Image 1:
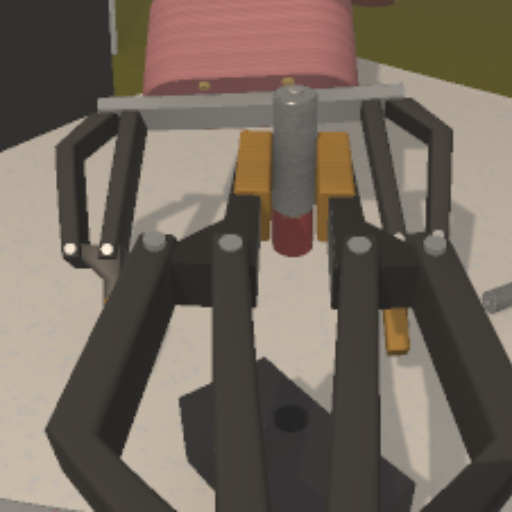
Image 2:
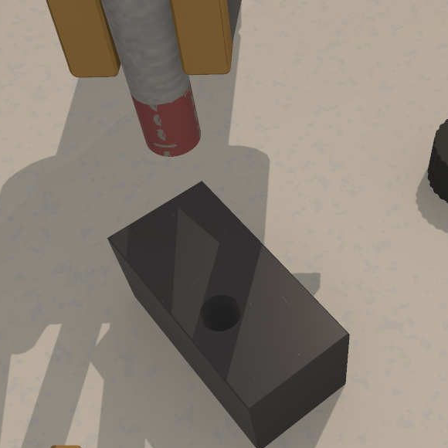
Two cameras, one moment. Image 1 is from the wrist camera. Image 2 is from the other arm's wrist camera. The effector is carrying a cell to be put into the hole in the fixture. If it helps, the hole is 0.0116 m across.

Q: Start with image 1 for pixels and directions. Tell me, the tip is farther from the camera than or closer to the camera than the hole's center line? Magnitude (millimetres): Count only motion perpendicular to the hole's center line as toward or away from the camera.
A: 0.1 mm farther
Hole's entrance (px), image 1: [290, 418]
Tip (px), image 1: [292, 246]
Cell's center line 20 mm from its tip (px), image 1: [293, 181]
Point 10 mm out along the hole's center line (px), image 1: [290, 397]
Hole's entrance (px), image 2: [220, 312]
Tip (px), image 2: [173, 137]
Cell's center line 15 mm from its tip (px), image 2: [157, 74]
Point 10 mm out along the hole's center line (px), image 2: [215, 294]
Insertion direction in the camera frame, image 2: [0.01, 0.51, 0.86]
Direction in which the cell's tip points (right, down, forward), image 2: [0.01, 0.51, 0.86]
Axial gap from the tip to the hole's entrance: 68.9 mm
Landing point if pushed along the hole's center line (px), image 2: [220, 313]
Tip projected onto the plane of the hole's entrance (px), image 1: [290, 418]
